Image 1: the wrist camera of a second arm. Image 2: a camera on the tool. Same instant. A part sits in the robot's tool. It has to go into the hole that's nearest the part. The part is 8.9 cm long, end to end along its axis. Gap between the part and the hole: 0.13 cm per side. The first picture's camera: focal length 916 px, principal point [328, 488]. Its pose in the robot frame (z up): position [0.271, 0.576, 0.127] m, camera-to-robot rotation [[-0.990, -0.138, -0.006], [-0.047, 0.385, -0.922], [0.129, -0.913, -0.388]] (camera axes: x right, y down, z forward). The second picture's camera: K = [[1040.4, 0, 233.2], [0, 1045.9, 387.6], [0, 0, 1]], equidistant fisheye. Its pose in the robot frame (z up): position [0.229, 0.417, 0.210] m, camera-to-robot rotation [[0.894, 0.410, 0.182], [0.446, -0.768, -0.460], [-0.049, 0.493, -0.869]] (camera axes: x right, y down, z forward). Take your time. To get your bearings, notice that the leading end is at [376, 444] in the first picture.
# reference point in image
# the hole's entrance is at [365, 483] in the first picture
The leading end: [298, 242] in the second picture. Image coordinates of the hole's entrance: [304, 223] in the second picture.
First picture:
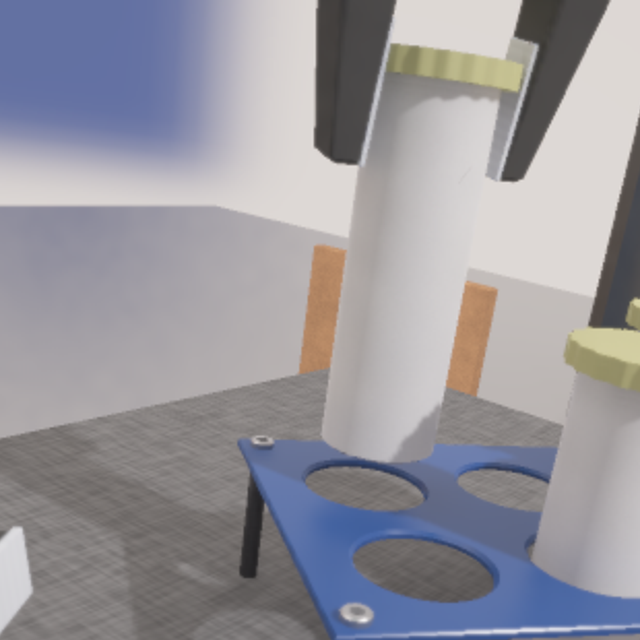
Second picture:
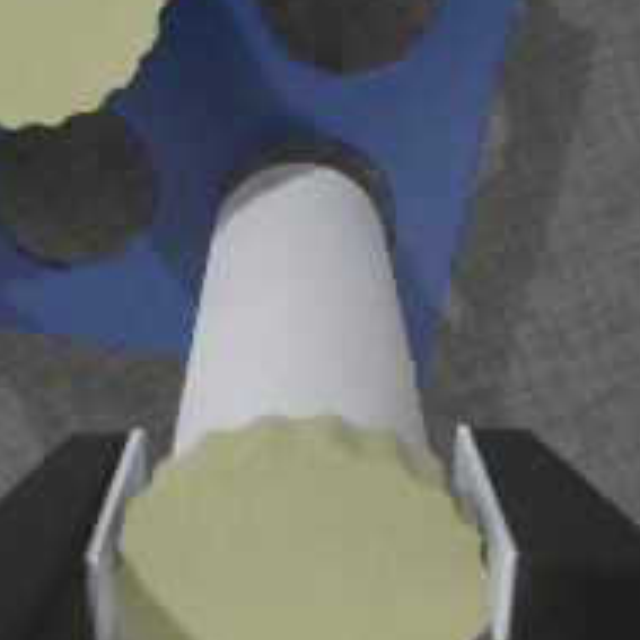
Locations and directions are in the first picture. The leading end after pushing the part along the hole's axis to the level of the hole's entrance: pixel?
[370, 484]

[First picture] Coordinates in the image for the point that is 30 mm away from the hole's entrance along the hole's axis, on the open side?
[383, 369]

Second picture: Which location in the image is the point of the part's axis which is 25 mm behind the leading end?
[299, 307]

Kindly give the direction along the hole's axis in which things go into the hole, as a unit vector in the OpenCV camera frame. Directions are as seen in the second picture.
[0.05, -0.49, 0.87]

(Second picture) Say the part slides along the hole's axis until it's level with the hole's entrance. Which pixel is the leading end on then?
[298, 220]

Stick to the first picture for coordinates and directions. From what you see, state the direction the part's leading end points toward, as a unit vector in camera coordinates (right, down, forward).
[-0.13, 0.91, 0.39]

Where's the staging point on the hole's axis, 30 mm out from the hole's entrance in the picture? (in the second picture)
[307, 294]

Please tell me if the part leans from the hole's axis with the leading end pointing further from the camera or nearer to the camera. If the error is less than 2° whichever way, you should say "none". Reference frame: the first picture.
none

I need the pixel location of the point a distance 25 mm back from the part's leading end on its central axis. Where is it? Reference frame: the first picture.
[392, 346]

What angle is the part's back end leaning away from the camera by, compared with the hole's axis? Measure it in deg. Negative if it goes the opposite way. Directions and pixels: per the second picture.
0
